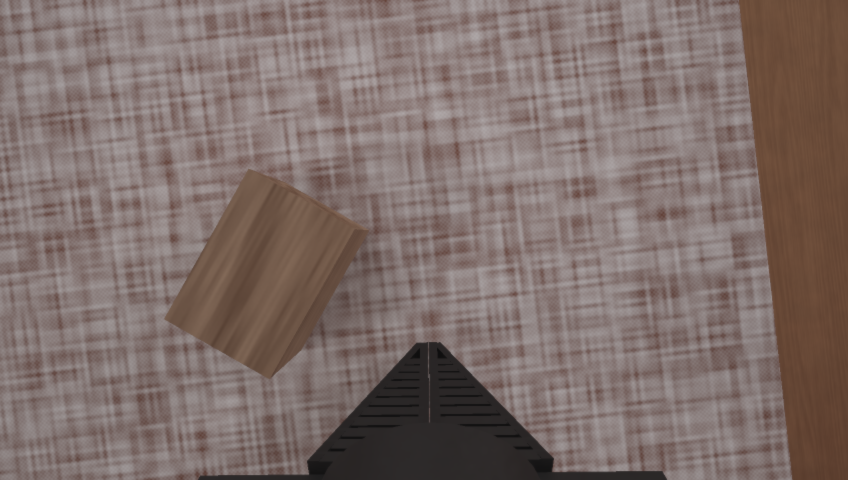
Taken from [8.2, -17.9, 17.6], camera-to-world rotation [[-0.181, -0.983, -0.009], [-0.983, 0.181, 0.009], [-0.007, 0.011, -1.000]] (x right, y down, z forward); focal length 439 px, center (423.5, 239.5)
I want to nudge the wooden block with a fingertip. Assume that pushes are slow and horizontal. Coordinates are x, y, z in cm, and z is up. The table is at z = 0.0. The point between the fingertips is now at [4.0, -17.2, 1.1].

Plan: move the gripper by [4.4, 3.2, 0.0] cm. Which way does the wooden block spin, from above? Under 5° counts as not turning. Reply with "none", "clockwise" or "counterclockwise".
counterclockwise
